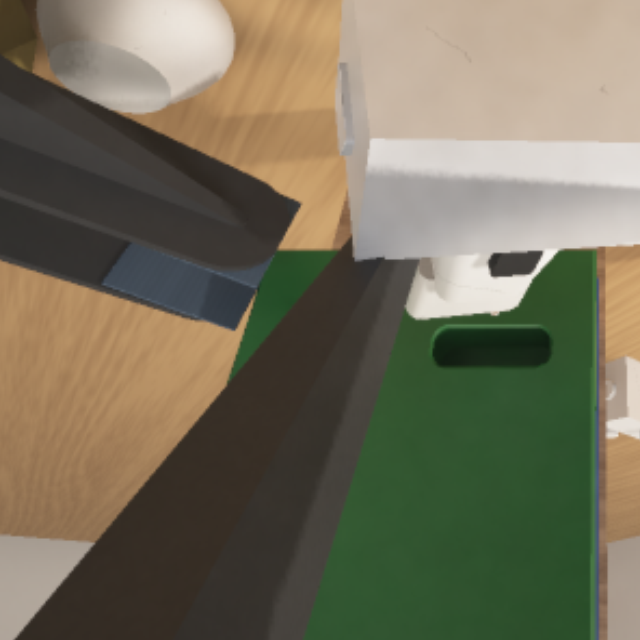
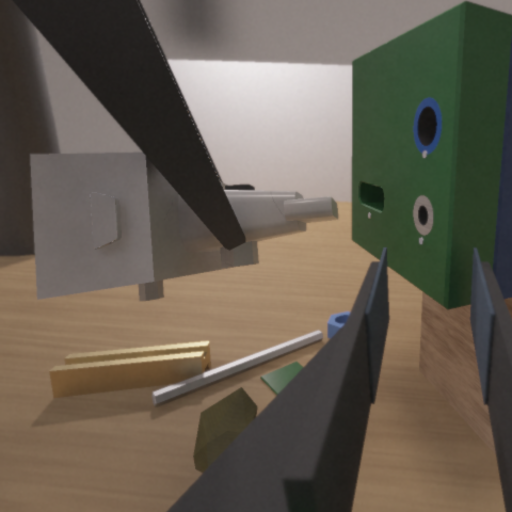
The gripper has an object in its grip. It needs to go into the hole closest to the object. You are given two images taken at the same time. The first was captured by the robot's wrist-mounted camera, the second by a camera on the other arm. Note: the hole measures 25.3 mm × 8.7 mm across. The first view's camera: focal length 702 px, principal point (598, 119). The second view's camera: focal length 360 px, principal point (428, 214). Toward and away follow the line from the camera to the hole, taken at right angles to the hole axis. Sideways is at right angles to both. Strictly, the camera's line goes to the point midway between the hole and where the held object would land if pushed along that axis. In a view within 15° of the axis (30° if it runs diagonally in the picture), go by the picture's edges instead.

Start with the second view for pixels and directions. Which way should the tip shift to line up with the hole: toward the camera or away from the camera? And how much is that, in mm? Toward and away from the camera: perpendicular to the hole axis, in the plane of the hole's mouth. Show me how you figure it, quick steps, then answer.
The second view: tip at (335, 208), hole at (370, 195)
The first view: tip at (462, 300), hole at (491, 345)
Let g be the gap along the axis, d the offset away from the second view's camera, and s the offset downward in the second view
s ≈ 4.2 mm
In the second view it looks 12.5 mm out along the axis: 0.93 g + 0.37 d - 0.01 s = 12.5
In the first view it looks -2.7 mm across the axis (right is positive): 0.98 d + 0.21 s = -2.7
Solving: g = 14.9 mm, d = -3.7 mm
=> Away, 3.7 mm

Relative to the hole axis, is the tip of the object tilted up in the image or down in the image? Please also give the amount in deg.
Up, 3°

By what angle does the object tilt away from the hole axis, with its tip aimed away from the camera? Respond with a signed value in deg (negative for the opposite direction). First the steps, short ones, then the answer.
If it were straight, the object would be seen about 74° from end-on
It's seen about 95° from end-on
Its tail end leans 95 - 74 = 21° away from the camera, so its tip points toward the camera
=> -21

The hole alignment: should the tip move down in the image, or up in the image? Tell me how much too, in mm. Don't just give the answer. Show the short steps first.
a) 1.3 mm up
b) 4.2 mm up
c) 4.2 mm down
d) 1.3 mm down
Tip at (335, 208), hole at (370, 195)
Gap along the axis ≈ 15.0 mm
Pushed straight in, it lands at (374, 206)
Its miss has a component of 11.1 px down in the image
Scale that way ≈ 2.62 px/mm
Offset = 11.1 / 2.62 = 4.2 mm
=> b

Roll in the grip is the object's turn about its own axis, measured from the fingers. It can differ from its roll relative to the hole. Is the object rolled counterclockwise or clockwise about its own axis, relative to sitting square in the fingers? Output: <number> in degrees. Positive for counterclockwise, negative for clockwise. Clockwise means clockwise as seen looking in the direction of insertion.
18

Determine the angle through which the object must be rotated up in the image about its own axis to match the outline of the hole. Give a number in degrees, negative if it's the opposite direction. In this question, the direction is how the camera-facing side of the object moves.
-17

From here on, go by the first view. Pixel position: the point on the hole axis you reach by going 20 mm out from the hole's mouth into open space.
(479, 306)

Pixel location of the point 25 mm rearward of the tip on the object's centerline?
(494, 229)

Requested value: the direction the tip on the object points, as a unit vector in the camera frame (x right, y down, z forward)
[-0.35, 0.67, 0.65]

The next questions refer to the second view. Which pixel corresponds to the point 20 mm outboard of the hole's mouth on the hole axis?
(317, 197)

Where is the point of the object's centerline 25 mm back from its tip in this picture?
(261, 216)

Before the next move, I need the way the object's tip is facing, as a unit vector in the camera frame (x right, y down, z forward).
[0.98, -0.10, 0.16]

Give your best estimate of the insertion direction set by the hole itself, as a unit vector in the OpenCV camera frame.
[0.86, -0.06, 0.51]

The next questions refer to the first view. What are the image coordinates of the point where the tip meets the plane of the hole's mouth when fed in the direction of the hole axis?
(473, 329)

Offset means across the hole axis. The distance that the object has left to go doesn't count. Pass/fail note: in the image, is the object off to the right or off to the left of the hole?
Off to the left
